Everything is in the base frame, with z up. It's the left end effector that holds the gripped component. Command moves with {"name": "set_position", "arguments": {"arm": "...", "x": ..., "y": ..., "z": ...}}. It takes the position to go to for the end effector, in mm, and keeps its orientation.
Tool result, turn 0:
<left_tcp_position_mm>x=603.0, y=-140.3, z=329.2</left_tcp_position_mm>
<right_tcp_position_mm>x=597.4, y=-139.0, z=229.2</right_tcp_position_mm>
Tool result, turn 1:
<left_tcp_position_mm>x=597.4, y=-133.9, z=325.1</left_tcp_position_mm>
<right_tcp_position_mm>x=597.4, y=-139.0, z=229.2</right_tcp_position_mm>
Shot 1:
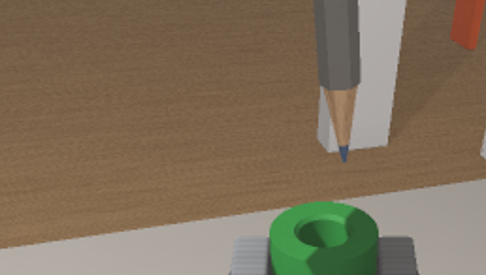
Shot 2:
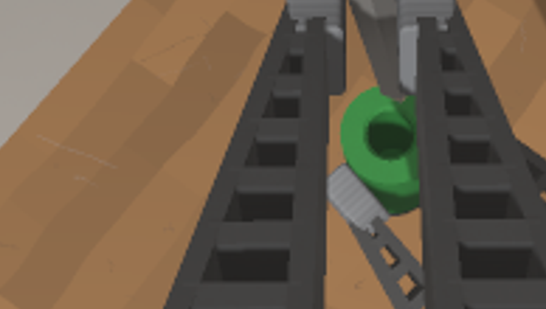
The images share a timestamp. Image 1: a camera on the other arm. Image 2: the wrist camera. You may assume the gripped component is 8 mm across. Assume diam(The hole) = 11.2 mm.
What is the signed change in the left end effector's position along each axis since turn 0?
x=-5.6, y=6.4, z=-4.1
